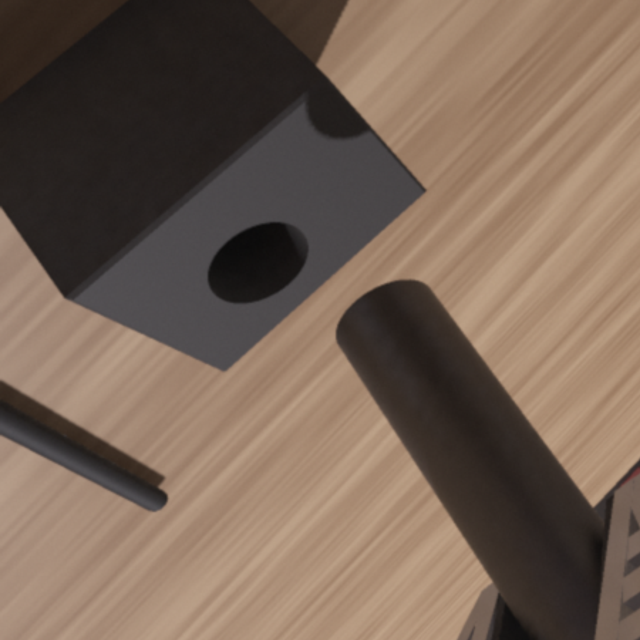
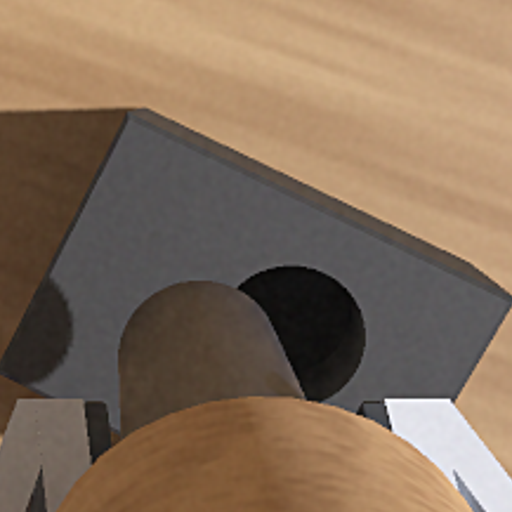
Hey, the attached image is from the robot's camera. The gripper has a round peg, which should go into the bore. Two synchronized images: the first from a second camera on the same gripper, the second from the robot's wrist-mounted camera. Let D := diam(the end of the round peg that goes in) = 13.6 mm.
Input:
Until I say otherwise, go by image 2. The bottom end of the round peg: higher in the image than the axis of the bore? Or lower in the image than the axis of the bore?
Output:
higher
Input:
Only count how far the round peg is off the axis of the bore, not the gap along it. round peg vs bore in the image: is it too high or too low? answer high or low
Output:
high
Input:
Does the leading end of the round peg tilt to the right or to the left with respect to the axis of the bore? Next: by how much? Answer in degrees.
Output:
left, 4°
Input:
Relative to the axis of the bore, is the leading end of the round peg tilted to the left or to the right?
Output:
left
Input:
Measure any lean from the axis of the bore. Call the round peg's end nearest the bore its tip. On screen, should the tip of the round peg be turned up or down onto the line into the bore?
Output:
down
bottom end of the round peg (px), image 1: (386, 318)
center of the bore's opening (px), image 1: (260, 263)
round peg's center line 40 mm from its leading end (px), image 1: (556, 562)
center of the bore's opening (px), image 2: (289, 337)
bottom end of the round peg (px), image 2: (197, 356)
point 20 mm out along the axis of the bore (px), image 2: (295, 370)
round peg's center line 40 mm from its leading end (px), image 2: (230, 496)
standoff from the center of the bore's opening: 23 mm
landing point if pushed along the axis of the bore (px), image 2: (202, 321)
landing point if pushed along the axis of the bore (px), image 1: (294, 216)
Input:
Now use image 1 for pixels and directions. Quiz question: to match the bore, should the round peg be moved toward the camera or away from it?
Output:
Away from it
